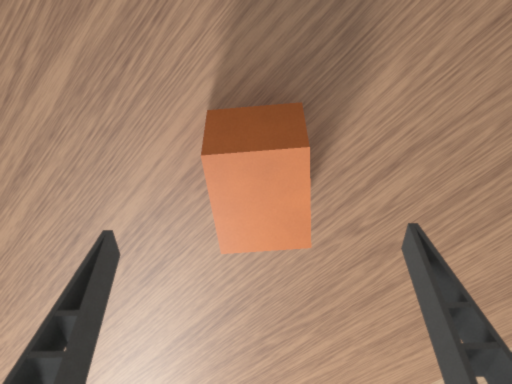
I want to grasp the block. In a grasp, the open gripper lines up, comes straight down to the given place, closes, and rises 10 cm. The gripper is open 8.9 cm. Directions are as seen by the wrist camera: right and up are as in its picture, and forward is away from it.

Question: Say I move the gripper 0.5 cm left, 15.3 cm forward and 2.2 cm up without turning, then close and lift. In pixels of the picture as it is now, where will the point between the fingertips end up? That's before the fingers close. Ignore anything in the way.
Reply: (250, 179)

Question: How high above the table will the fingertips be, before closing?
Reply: 2.6 cm

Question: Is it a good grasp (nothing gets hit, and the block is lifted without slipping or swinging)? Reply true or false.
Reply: true

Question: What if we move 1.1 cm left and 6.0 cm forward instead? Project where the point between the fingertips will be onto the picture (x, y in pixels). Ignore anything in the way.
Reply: (234, 225)

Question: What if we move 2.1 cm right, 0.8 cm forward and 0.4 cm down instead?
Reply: (324, 248)

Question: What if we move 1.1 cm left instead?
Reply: (225, 239)

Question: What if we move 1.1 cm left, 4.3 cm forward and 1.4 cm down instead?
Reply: (232, 262)

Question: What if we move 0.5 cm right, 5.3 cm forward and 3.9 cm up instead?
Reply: (270, 134)

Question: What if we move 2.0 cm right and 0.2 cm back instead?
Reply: (324, 240)

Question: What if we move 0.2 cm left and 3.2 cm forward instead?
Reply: (254, 230)
